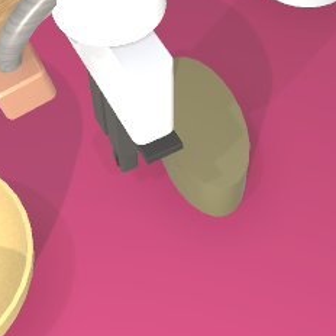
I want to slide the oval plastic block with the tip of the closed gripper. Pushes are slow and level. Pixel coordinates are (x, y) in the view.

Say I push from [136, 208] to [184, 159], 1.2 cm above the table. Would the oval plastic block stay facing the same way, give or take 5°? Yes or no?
Yes
